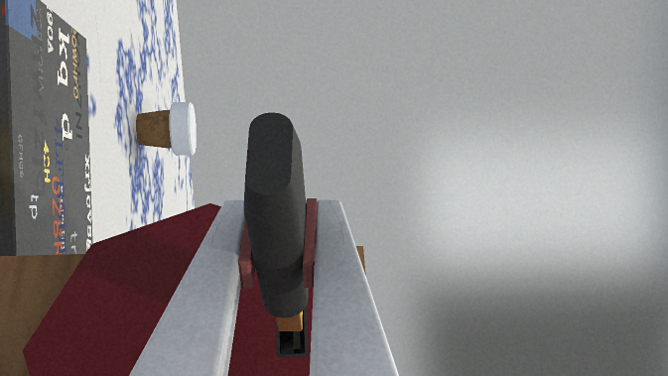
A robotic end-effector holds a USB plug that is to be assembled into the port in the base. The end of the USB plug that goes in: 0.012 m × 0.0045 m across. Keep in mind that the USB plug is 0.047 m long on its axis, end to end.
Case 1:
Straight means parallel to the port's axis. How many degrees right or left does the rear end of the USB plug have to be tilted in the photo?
3° right.
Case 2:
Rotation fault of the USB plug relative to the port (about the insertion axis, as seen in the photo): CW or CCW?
CW
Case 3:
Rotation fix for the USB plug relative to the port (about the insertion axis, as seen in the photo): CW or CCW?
CCW
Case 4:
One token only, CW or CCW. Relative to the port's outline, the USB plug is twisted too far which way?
CW
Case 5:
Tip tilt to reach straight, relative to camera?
2° toward the camera.
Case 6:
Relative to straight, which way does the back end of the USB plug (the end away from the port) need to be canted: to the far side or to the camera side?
Far side
